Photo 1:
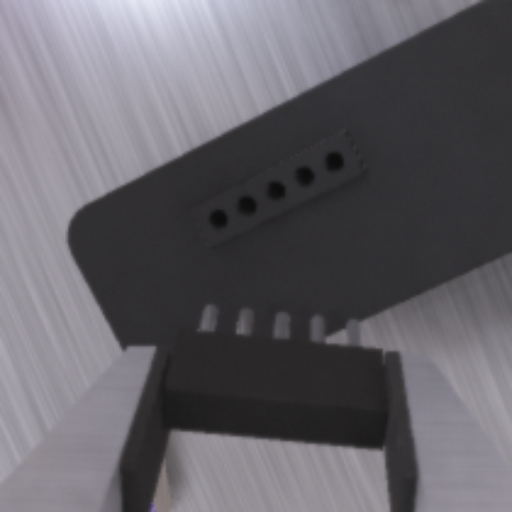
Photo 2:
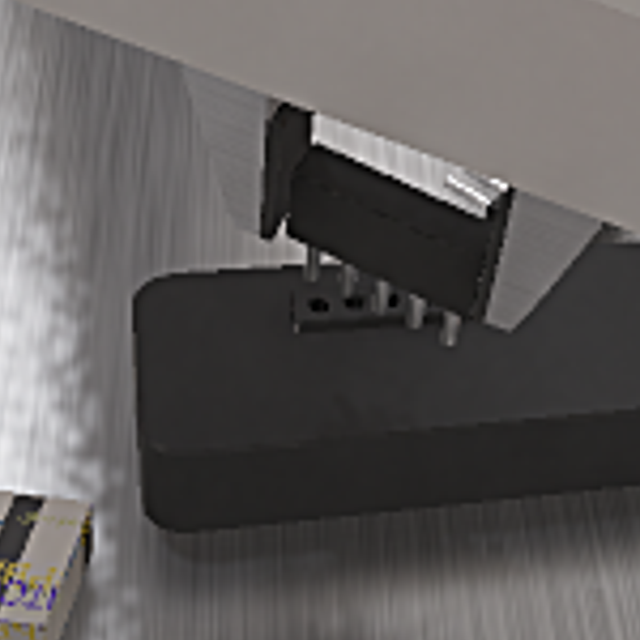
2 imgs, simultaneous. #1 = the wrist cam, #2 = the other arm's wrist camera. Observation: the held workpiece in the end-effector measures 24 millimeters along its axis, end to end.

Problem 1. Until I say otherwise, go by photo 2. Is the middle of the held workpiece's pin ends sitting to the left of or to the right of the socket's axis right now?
left

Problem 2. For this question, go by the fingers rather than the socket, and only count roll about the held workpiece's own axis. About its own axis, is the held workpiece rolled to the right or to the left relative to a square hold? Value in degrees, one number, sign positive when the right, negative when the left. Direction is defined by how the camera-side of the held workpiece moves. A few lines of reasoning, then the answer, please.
Across its leading end, its midline runs from (305, 271) to (455, 342)
Square in the fingers, that would run from (302, 277) to (457, 336)
So it's rolled about 5° to the left
Answer: -5

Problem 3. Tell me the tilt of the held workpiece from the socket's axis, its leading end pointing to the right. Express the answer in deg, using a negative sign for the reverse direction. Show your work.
Leading end at (379, 306)
20 mm back along its center line: (395, 218)
If it were straight, that would be at (388, 188)
The difference has a component of 8.7 px to the right
At about 8.0 px/mm, that's 8.7 / 8.0 = 1.1 mm
Its back end leans asin(1.1 / 20) = 3° that way, so its leading end points to the left
Answer: -3

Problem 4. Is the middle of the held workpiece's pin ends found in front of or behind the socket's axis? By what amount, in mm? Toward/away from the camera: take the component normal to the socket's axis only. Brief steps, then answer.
Photo 2: leading end at (379, 306), socket at (390, 298)
Photo 1: leading end at (282, 317), socket at (275, 191)
Let g be the gap along the axis, d the offset away from photo 2's camera, and s the offset to the right in photo 2
s ≈ -1.3 mm
In photo 2 it looks -1.2 mm out along the axis: 0.75 g + 0.67 d = -1.2
In photo 1 it looks 14.3 mm across the axis (down is positive): -0.91 d + 0.42 s = 14.3
Solving: g = 13.0 mm, d = -16.3 mm
Answer: in front, 16.3 mm

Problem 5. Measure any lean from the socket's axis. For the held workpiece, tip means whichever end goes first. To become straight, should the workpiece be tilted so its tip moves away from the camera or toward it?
It should be tilted so its tip moves toward the camera.

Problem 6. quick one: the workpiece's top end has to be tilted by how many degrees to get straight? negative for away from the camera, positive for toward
-15°

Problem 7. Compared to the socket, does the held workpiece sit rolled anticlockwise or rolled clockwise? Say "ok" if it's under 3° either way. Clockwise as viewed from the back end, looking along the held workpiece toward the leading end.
clockwise

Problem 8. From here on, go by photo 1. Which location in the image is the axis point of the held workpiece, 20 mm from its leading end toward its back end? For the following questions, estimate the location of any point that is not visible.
(276, 400)

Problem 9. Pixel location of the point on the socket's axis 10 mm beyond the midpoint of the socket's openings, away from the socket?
(263, 201)

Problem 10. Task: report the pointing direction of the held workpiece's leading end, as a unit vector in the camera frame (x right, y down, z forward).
[0.01, -0.36, 0.93]

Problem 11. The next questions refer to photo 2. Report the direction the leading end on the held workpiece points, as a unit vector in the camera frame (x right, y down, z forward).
[-0.19, 0.65, 0.73]

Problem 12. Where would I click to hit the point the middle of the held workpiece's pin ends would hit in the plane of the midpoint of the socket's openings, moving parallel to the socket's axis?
(374, 378)

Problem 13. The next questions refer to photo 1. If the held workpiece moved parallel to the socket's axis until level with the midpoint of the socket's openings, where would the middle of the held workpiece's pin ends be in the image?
(296, 294)

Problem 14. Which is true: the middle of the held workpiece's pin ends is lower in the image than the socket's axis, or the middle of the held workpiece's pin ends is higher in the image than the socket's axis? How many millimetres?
lower, 16.1 mm

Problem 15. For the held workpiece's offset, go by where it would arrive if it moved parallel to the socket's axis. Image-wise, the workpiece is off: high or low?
Low

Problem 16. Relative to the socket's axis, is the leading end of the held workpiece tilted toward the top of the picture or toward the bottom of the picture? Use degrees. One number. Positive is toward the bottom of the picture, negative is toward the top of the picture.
-13

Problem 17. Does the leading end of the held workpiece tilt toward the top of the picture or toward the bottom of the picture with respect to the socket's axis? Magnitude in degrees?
up, 13°
